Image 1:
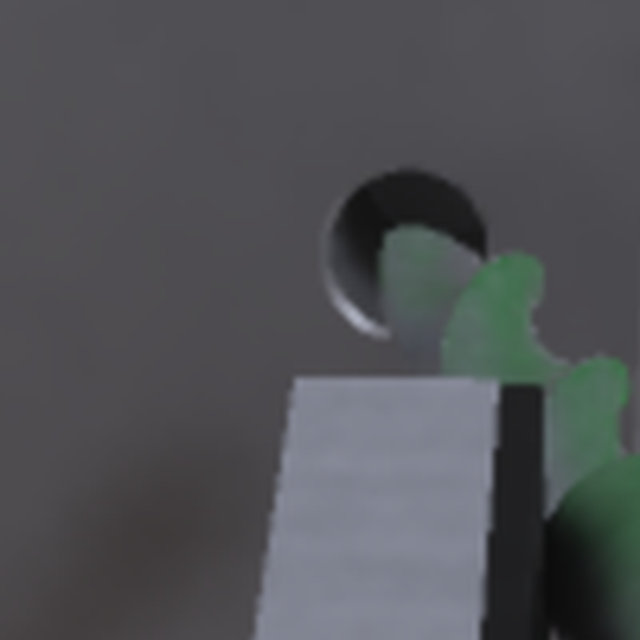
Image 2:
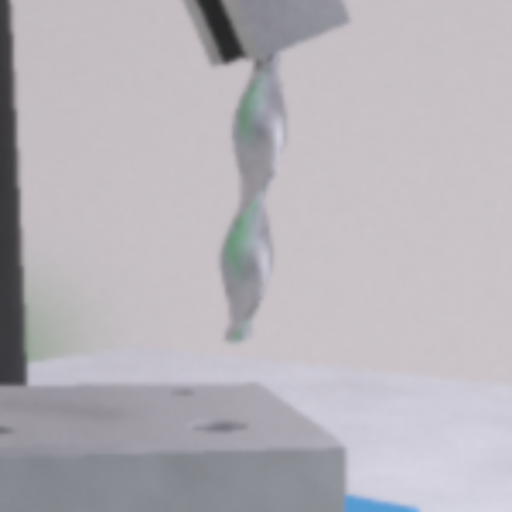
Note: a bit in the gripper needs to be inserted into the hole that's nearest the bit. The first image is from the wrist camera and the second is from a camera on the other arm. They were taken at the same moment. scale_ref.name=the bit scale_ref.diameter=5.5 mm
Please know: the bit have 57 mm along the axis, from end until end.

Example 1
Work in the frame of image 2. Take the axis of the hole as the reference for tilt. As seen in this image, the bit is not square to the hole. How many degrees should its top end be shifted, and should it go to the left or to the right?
5 degrees, to the left

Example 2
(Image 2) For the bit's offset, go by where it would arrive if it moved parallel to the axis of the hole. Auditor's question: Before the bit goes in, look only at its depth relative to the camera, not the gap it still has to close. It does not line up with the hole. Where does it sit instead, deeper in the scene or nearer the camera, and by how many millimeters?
Nearer the camera, 1.8 mm

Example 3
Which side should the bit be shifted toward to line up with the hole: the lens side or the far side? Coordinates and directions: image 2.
the far side

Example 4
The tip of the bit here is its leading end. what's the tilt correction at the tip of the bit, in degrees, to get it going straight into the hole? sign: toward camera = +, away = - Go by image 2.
+12°

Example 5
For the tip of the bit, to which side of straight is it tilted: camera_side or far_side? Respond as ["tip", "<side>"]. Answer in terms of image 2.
["tip", "far_side"]
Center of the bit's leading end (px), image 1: (449, 280)
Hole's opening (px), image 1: (407, 252)
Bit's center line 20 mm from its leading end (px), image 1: (555, 435)
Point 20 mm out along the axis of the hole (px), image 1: (353, 412)
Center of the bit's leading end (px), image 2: (238, 335)
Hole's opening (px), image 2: (218, 426)
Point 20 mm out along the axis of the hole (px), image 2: (218, 242)
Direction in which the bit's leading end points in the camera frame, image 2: [-0.18, 0.91, 0.38]
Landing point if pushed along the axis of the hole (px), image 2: (238, 429)
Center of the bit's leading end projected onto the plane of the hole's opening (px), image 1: (469, 209)
